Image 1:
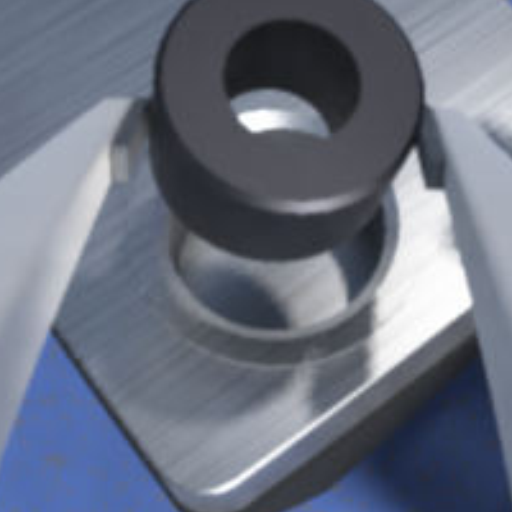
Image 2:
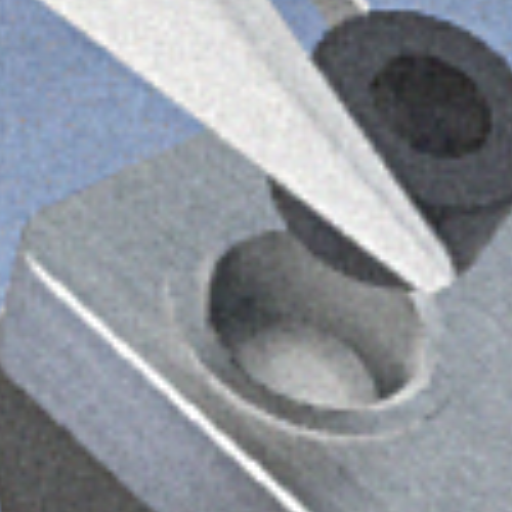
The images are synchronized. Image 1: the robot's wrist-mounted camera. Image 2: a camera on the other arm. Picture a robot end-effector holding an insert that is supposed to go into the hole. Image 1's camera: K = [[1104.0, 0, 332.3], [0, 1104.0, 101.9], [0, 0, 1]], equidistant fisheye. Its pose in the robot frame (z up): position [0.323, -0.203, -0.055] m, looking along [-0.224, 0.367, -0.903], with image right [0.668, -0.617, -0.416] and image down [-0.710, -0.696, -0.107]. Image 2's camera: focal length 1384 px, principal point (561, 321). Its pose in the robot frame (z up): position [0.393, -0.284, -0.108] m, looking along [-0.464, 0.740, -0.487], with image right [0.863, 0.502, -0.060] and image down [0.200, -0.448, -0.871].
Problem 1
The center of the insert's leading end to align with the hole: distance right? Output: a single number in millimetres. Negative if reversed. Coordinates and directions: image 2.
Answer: 0.4
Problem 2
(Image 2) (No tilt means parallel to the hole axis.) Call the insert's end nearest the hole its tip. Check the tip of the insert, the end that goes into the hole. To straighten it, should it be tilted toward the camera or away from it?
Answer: Toward the camera
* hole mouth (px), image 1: (275, 220)
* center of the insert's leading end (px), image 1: (271, 145)
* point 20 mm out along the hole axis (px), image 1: (273, 162)
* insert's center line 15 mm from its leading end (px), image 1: (287, 94)
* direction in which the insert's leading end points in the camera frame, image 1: [-0.18, 0.44, 0.88]
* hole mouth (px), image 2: (324, 307)
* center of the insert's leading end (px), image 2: (382, 188)
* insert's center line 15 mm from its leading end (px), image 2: (421, 123)
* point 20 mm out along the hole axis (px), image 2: (370, 218)
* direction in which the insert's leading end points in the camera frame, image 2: [-0.43, 0.48, 0.76]
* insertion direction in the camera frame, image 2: [-0.43, 0.61, 0.66]
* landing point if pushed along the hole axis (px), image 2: (321, 305)
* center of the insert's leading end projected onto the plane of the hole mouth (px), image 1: (274, 222)
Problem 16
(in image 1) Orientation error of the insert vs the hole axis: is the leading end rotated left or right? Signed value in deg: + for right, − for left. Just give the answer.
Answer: -9
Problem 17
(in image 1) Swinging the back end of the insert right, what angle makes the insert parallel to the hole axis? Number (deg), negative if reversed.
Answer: -9
